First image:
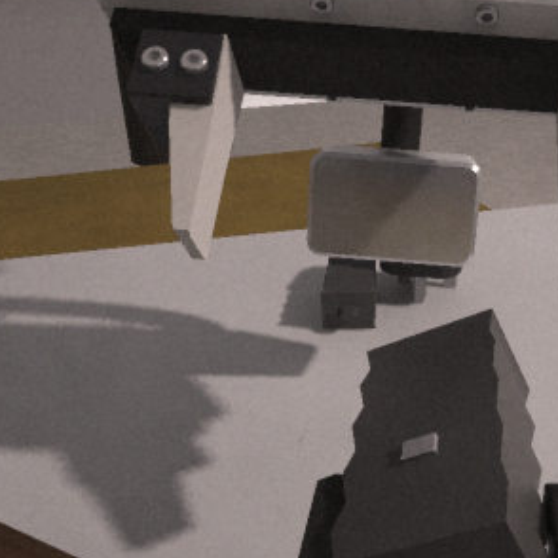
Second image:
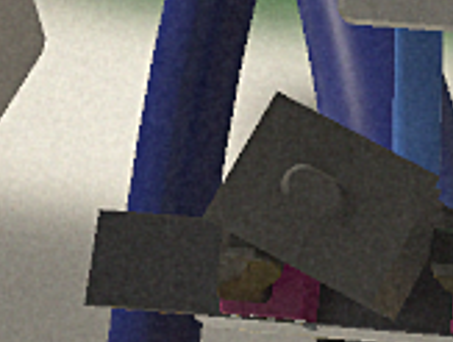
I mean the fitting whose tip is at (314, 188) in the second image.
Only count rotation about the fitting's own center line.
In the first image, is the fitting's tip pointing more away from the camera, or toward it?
away
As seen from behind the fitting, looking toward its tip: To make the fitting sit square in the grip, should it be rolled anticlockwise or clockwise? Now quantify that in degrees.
clockwise, 23.6 degrees
